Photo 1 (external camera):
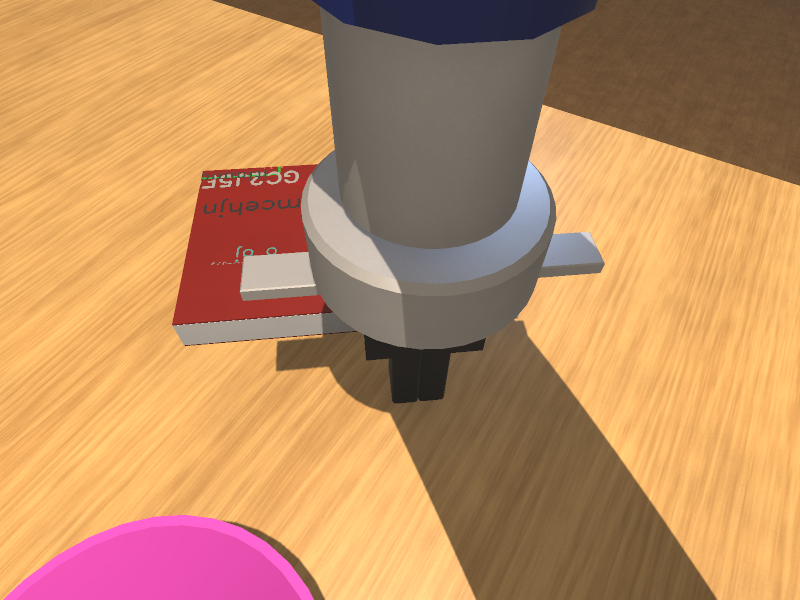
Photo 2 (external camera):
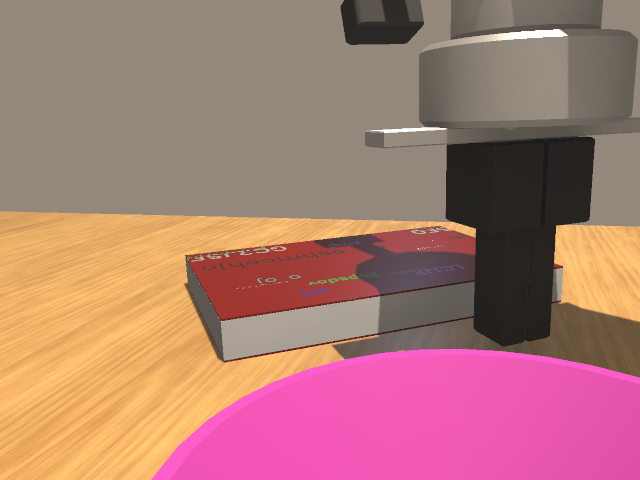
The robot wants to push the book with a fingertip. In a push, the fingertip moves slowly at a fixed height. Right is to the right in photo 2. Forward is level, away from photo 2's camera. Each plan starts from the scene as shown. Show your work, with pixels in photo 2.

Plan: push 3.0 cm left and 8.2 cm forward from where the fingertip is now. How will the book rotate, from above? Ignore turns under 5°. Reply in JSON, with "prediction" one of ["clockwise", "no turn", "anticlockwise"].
Center of mass: (359, 276)
Path: (510, 334) to (413, 281)
Looking along the push, its line passes 2.9 cm right of the center of mass.
Pushing on the right turns it counterclockwise.
Answer: {"prediction": "anticlockwise"}

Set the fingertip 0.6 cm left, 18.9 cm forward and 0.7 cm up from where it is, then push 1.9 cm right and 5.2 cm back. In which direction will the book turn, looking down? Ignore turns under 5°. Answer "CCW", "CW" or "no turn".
Center of mass: (359, 276)
Path: (422, 230) to (463, 246)
Looking along the push, its line passes 8.7 cm left of the center of mass.
Pushing on the left turns it clockwise.
Answer: CW

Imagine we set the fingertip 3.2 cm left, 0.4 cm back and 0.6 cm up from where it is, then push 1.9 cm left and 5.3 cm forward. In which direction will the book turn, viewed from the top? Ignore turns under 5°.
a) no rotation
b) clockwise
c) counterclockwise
Center of mass: (359, 276)
Path: (441, 326) to (383, 290)
Looking along the push, its line passes 0.2 cm left of the center of mass.
That leaves almost no lever to turn it.
Answer: a

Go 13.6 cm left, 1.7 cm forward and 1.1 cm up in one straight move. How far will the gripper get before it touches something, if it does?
Path of the gripper's tip: (510, 334) to (209, 308)
Height above the table: 0.7 cm to 1.8 cm
After 6.1 cm, a finger hits the book at (365, 296).
Answer: About 6.1 cm

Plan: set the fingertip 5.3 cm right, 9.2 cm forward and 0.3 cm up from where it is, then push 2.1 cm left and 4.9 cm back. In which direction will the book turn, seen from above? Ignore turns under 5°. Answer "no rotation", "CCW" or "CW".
Center of mass: (359, 276)
Path: (548, 267) to (544, 294)
Looking along the push, its line passes 10.2 cm left of the center of mass.
Pushing on the left turns it clockwise.
Answer: CW

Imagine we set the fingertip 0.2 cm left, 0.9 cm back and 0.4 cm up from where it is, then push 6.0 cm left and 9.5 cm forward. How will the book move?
Center of mass: (359, 276)
Path: (512, 333) to (357, 275)
The line of the push goes through the center of mass.
That leaves almost no lever to turn it.
Answer: It slides along with almost no turn.

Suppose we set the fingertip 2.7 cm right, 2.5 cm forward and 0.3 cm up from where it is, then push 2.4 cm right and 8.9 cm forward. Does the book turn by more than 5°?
Center of mass: (359, 276)
Path: (549, 306) to (531, 257)
Looking along the push, its line passes 10.0 cm right of the center of mass.
Pushing on the right turns it counterclockwise.
Answer: Yes

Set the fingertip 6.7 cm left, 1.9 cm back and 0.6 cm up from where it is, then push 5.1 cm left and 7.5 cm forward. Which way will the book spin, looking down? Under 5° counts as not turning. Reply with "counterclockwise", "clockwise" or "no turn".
Center of mass: (359, 276)
Path: (362, 343) to (256, 290)
Looking along the push, its line passes 6.3 cm left of the center of mass.
Pushing on the left turns it clockwise.
Answer: clockwise
